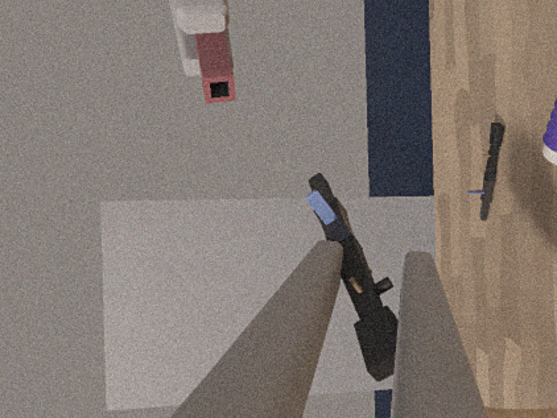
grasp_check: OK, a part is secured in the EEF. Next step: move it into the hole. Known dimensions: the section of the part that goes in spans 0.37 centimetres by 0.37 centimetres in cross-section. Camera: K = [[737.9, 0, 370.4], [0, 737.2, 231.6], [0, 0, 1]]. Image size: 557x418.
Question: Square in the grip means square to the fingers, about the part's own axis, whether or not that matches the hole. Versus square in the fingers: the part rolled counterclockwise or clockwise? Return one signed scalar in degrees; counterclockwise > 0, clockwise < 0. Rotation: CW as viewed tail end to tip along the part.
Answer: 30

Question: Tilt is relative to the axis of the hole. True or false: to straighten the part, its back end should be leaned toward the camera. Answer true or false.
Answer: false

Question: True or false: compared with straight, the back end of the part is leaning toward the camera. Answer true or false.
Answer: true

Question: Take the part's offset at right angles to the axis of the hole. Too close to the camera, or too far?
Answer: Too far.

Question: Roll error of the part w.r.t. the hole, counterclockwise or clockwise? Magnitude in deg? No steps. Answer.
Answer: Counterclockwise, 29 degrees

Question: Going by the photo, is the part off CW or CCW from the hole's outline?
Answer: It's off 29° CCW.

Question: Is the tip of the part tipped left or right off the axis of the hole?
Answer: Left

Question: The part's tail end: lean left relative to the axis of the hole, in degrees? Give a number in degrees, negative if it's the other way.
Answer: -3

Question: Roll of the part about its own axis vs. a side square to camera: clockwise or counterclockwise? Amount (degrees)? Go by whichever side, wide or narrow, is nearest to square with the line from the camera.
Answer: Counterclockwise, 12 degrees
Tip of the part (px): (316, 177)
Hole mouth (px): (219, 89)
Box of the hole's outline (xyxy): [209, 81, 229, 98]
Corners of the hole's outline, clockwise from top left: (209, 82), (228, 81), (229, 96), (211, 98)
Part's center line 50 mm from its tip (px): (379, 331)
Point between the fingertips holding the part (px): (372, 269)
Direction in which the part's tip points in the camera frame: [-0.30, -0.65, 0.70]
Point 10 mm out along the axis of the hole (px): (224, 116)
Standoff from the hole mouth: 6.5 mm
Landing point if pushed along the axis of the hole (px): (311, 160)
